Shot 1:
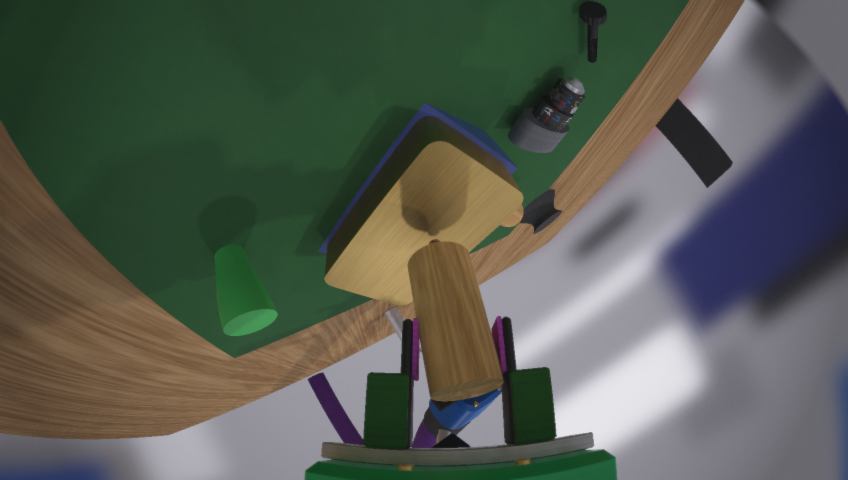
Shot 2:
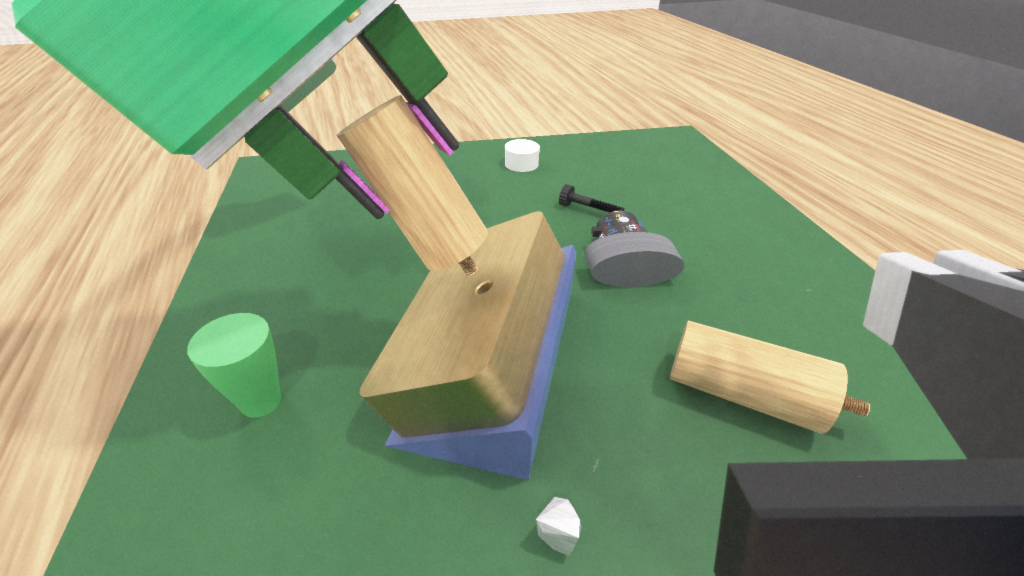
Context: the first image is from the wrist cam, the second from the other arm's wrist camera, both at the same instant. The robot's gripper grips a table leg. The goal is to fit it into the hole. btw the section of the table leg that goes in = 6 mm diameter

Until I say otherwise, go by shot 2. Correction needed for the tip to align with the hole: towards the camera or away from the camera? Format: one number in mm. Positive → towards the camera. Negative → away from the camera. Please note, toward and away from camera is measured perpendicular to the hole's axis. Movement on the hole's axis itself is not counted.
11.6

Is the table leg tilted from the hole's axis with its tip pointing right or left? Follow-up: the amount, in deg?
0.0°

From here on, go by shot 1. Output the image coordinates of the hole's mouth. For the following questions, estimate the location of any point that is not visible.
(433, 253)

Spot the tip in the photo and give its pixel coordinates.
(434, 243)

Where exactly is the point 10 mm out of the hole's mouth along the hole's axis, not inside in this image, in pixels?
(436, 268)

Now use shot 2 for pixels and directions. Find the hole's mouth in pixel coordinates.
(484, 287)

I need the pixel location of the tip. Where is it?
(472, 271)

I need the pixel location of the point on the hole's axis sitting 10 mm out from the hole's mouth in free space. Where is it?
(471, 268)

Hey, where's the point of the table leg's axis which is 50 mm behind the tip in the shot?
(405, 170)

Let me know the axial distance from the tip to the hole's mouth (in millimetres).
3.5 mm

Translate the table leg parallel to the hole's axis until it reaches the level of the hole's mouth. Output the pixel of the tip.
(476, 277)

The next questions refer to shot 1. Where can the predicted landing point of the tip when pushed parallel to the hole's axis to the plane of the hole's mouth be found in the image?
(433, 237)
